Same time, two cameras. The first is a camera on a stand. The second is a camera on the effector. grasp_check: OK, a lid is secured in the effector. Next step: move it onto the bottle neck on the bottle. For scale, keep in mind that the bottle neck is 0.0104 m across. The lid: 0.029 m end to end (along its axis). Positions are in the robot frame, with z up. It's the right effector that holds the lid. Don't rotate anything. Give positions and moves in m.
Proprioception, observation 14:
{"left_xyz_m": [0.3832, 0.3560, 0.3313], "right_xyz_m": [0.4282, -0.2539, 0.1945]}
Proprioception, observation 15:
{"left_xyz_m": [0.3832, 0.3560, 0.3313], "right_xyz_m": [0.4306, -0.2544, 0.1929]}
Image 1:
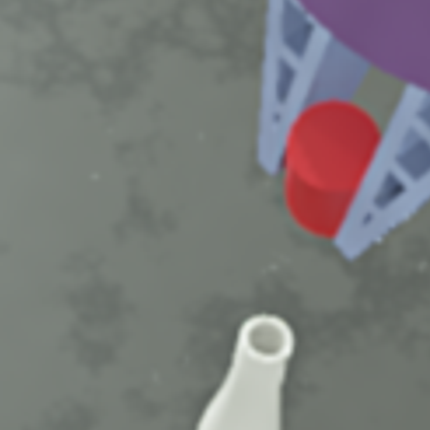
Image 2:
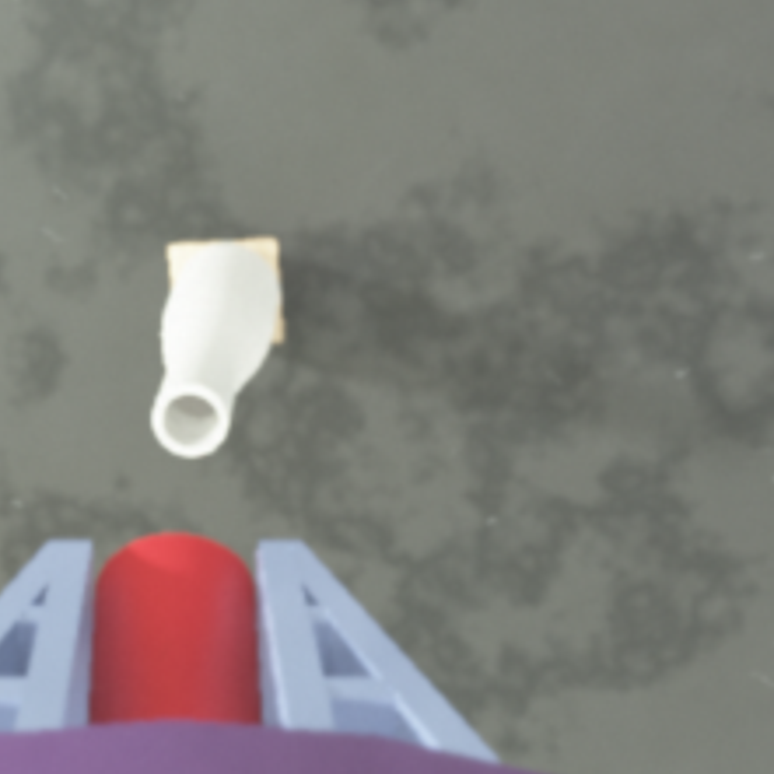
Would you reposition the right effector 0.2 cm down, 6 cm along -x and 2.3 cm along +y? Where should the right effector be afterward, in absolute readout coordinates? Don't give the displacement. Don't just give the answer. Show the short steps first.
Now at [0.4306, -0.2544, 0.1929]
Move by [-0.0600, 0.0230, -0.0020]
x: 0.4306 - 0.0600 = 0.3706
y: -0.2544 + 0.0230 = -0.2314
z: 0.1929 - 0.0020 = 0.1909
Answer: [0.3706, -0.2314, 0.1909]
